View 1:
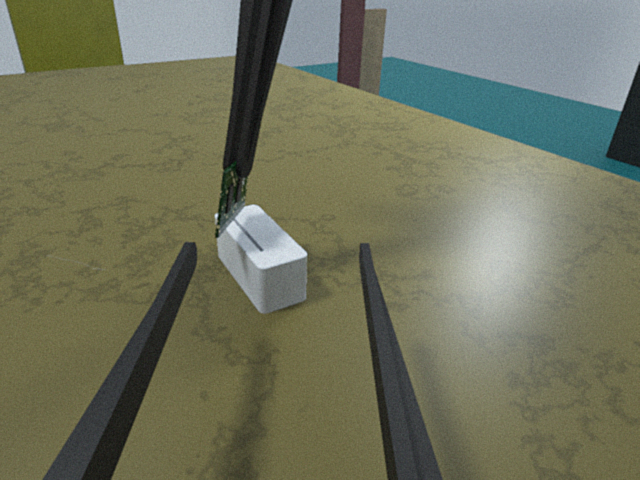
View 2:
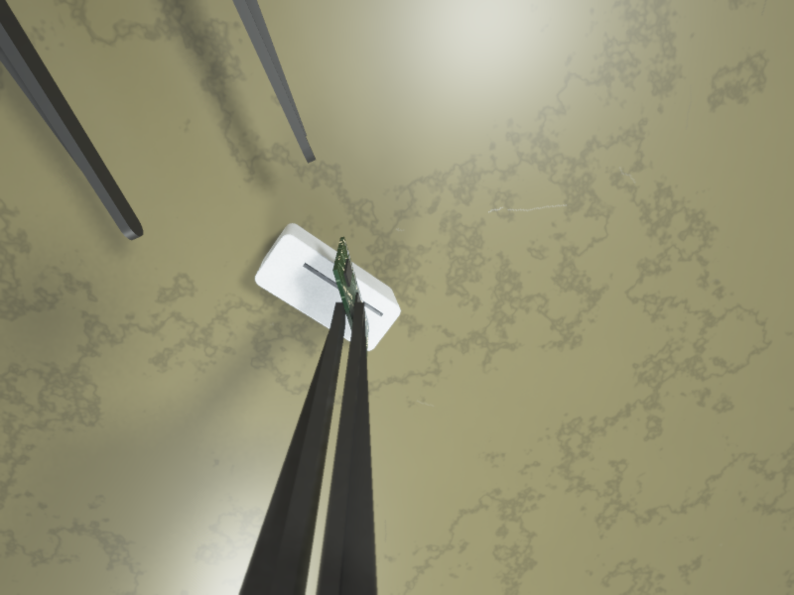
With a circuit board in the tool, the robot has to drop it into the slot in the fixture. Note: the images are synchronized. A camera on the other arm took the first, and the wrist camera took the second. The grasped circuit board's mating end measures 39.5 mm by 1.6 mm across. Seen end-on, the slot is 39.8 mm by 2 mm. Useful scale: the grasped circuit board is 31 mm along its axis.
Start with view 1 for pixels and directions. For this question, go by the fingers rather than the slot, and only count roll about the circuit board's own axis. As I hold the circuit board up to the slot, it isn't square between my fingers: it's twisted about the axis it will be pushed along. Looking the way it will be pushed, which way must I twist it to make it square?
Clockwise
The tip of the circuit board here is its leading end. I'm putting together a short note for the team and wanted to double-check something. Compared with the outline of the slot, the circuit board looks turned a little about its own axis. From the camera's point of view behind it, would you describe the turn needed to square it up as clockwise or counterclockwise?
Counterclockwise
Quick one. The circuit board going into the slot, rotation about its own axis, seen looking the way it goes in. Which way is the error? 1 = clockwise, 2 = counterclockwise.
1
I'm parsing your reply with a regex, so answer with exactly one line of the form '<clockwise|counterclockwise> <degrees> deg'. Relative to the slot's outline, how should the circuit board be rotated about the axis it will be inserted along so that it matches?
counterclockwise 40 deg
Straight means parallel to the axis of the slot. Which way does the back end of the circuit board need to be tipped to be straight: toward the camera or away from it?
The back end needs to be tipped toward the camera.
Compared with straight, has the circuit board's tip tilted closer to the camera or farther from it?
Closer to the camera.
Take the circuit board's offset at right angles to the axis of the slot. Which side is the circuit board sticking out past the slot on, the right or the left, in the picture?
left
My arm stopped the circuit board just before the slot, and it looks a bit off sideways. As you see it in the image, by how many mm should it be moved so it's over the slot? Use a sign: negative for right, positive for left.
-6.8 mm
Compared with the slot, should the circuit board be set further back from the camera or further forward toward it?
Further back
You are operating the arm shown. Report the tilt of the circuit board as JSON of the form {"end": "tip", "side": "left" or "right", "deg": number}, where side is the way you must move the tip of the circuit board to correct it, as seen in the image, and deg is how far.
{"end": "tip", "side": "right", "deg": 11}
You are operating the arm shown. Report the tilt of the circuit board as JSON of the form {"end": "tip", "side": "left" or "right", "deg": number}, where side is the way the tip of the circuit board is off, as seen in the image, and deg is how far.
{"end": "tip", "side": "left", "deg": 11}
